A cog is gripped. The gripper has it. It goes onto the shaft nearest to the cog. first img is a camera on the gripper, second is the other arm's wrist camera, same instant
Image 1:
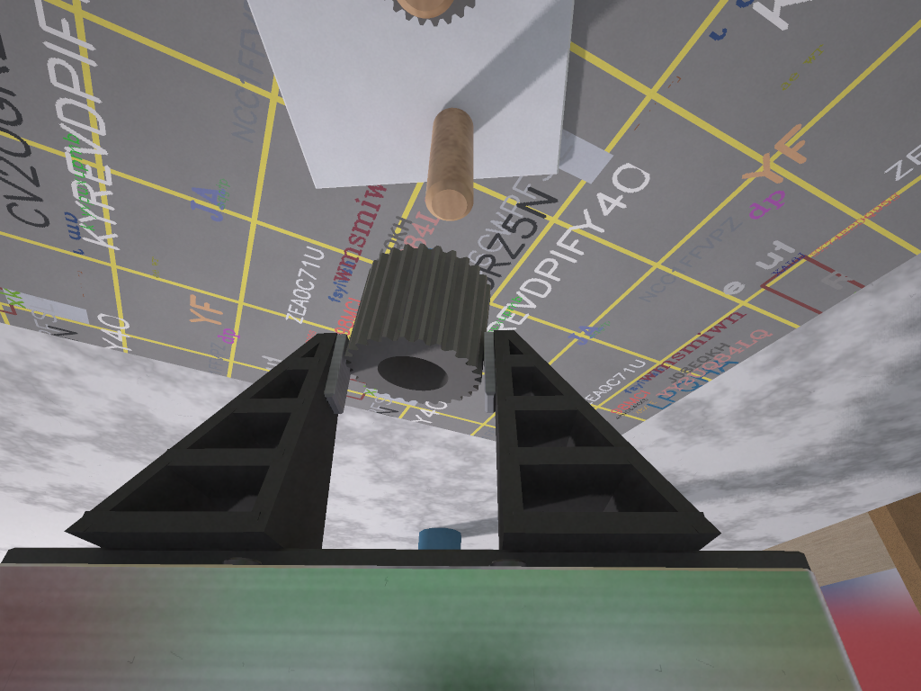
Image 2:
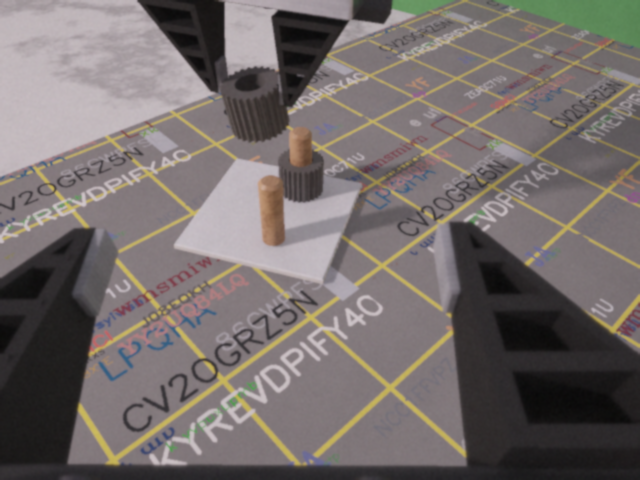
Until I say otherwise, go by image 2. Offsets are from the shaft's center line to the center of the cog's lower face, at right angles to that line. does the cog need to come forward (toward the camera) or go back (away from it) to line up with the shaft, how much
forward, 2.2 mm

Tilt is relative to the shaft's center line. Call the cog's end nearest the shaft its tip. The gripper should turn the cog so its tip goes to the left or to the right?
So the tip goes to the left.

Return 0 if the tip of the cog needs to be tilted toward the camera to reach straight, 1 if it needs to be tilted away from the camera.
0

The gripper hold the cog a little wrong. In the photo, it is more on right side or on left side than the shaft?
Left side
